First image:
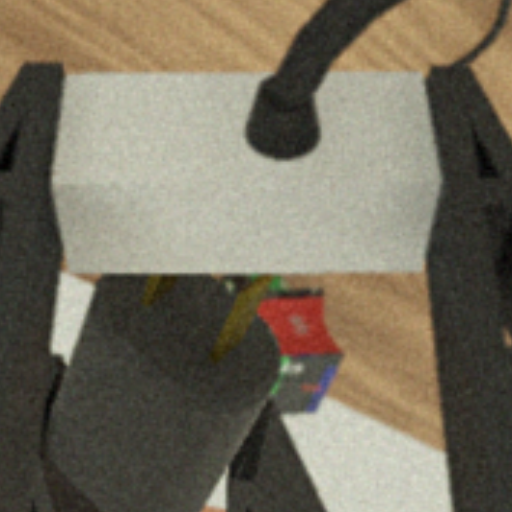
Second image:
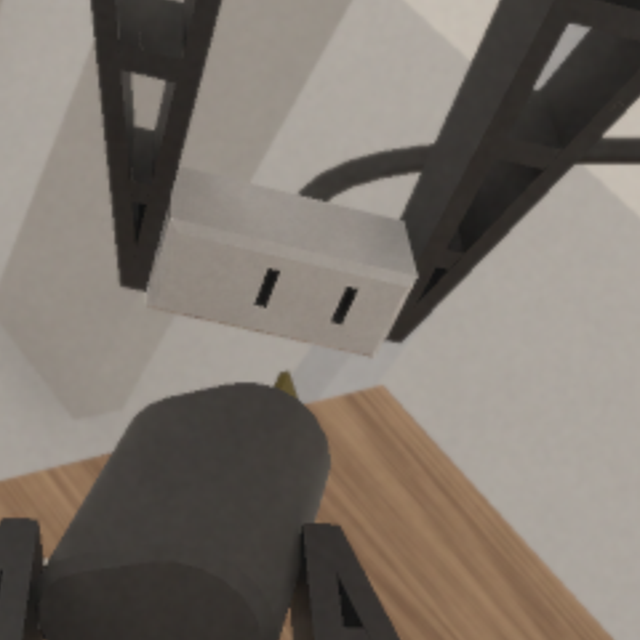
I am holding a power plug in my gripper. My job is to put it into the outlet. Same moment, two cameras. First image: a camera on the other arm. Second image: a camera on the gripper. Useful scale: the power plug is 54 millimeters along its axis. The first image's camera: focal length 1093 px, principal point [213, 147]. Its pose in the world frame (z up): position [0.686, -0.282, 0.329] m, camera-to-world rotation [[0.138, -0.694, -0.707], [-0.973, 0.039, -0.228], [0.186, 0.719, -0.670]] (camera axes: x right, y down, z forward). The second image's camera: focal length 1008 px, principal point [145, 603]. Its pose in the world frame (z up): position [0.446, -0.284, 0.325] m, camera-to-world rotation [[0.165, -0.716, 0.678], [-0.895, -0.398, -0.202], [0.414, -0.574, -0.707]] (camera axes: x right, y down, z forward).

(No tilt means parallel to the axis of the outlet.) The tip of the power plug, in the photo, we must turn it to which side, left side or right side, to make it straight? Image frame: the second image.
left

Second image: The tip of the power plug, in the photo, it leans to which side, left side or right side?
right

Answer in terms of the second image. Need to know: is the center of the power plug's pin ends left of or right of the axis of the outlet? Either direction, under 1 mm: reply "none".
Left

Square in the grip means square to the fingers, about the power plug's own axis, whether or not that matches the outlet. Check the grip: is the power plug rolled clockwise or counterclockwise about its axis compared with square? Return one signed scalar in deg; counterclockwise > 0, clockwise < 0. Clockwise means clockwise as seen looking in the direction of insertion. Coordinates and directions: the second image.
23

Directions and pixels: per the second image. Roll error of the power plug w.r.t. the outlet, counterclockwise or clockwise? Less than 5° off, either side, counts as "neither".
Counterclockwise

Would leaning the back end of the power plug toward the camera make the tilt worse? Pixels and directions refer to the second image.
Yes

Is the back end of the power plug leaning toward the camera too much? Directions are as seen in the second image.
Yes

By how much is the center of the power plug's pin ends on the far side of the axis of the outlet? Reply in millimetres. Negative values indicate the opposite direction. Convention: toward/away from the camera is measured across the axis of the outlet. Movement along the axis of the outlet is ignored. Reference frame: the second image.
5

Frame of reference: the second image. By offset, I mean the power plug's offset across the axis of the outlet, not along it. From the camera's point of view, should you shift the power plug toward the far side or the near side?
The near side
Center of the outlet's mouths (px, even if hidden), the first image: [278, 230]
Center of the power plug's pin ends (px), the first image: [221, 253]
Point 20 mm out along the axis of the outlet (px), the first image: [273, 323]
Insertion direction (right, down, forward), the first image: [-0.01, -0.67, -0.75]
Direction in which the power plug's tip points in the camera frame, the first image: [0.28, -0.70, -0.66]
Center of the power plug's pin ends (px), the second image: [251, 397]
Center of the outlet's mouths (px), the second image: [305, 297]
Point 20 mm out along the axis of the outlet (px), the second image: [315, 379]
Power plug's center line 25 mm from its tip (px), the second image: [209, 490]
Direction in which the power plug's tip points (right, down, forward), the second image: [0.29, -0.64, 0.71]
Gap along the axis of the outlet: 16 mm
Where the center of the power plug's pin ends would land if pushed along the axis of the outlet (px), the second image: [247, 332]
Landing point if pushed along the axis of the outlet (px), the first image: [220, 175]

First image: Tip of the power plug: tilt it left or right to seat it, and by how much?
Left by 17°
